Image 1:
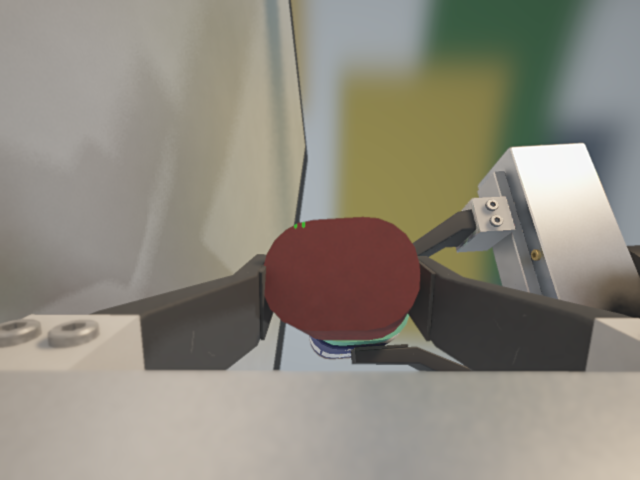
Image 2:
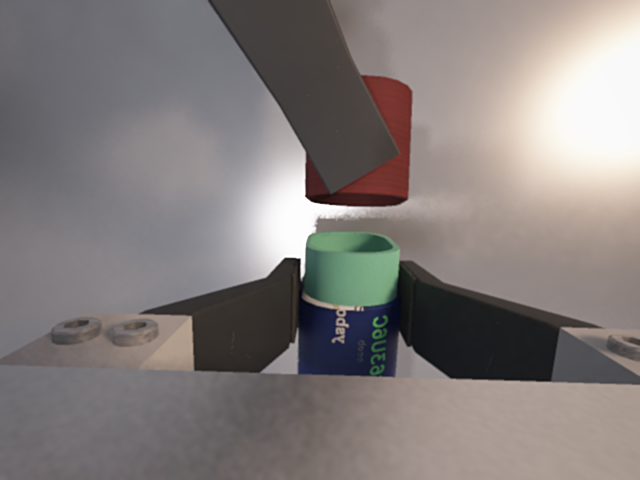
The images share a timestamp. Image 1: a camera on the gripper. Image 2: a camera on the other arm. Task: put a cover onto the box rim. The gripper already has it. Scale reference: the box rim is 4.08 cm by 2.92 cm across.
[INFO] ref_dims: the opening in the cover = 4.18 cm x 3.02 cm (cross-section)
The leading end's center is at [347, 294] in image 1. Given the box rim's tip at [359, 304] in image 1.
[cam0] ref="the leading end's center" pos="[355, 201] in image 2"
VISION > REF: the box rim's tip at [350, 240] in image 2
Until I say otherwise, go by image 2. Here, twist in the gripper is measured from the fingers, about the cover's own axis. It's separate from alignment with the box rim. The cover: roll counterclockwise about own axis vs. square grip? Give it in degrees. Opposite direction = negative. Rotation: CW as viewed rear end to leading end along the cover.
0

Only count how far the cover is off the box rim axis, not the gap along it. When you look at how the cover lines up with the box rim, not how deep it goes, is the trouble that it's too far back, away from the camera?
Yes

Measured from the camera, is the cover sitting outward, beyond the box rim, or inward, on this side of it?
Outward

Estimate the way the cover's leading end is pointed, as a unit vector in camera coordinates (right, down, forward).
[-0.03, 1.00, 0.03]

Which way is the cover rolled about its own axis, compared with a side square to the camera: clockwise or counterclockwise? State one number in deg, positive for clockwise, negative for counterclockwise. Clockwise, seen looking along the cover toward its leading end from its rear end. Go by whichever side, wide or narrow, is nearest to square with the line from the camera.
-1

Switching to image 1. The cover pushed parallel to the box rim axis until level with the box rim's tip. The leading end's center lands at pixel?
[344, 301]

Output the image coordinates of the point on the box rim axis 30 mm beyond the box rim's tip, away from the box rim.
[370, 286]

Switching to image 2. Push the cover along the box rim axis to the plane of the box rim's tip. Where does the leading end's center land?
[353, 237]

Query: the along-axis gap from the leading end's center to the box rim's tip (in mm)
12.5 mm

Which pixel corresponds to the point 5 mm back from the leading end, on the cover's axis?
[355, 186]

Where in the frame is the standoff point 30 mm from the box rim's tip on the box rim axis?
[354, 146]

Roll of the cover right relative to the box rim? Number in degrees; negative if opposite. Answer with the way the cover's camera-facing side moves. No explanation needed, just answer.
-4

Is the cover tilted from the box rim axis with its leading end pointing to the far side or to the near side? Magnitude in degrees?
Near side, 9 degrees

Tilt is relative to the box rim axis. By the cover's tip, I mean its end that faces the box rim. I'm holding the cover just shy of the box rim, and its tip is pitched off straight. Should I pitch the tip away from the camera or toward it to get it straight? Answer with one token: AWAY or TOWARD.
AWAY

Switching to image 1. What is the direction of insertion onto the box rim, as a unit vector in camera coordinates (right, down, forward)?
[-0.02, 0.36, 0.93]

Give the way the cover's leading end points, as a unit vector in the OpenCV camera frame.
[0.14, 0.35, 0.93]
